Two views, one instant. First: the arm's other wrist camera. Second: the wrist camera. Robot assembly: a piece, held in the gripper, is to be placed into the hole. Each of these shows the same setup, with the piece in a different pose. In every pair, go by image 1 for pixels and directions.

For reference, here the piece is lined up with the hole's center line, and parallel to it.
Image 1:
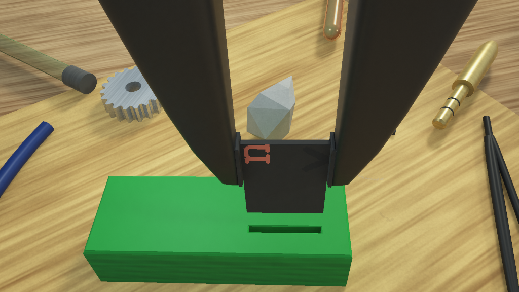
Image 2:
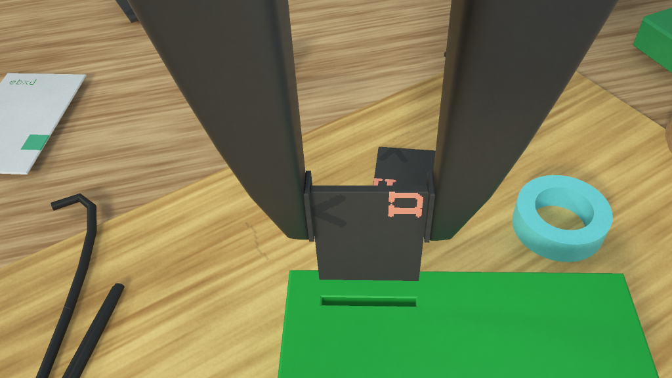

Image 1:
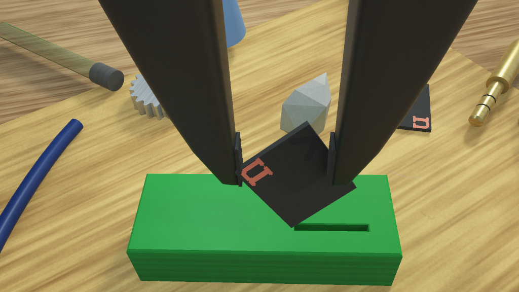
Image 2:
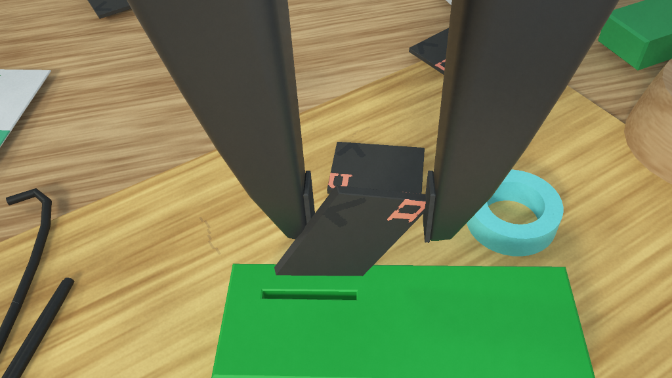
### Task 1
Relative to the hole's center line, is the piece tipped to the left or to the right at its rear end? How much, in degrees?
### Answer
Left, 29°

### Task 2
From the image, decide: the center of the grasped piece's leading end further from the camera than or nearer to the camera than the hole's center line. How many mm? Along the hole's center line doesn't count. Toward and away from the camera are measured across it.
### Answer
Further, 0.1 mm

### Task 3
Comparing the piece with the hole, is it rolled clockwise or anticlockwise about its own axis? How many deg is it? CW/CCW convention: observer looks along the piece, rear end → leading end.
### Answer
Anticlockwise, 19°

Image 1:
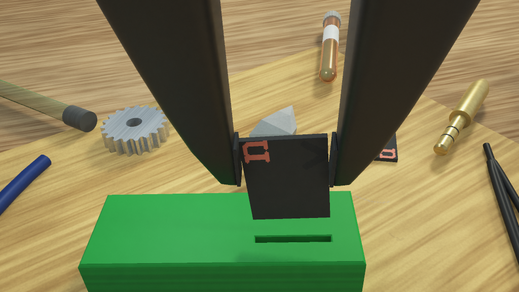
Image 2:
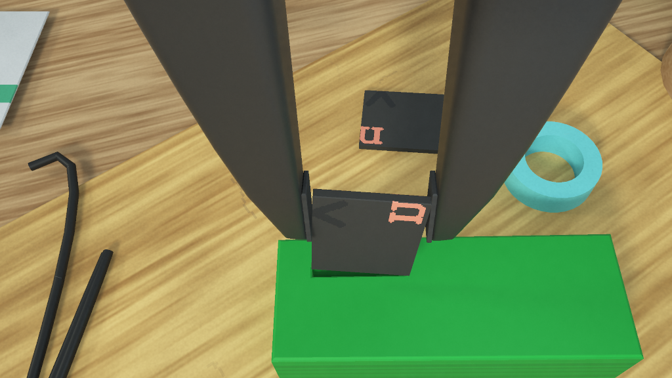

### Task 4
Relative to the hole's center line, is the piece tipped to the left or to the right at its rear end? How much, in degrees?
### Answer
Left, 5°

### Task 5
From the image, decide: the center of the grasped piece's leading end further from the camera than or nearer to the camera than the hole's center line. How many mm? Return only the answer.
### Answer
Further, 2.5 mm

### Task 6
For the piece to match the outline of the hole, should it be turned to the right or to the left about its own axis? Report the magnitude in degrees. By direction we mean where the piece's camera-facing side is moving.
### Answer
Right, 3°

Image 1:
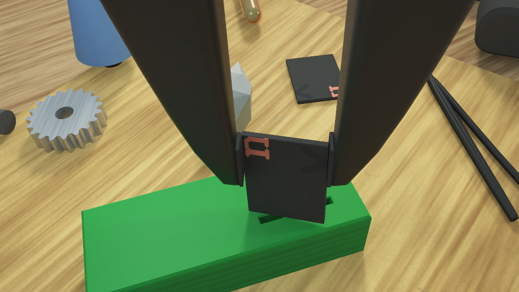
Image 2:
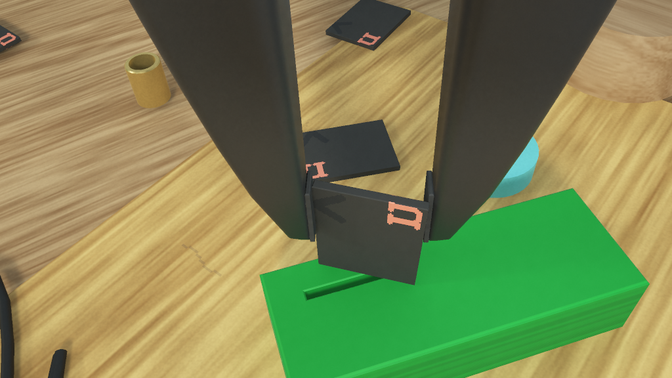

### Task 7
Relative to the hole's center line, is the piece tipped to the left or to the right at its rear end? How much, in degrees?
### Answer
Left, 1°

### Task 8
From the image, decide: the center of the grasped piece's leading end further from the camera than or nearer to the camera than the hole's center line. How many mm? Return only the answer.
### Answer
Nearer, 2.6 mm

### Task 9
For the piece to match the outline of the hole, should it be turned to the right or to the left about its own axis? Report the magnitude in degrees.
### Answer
Right, 32°
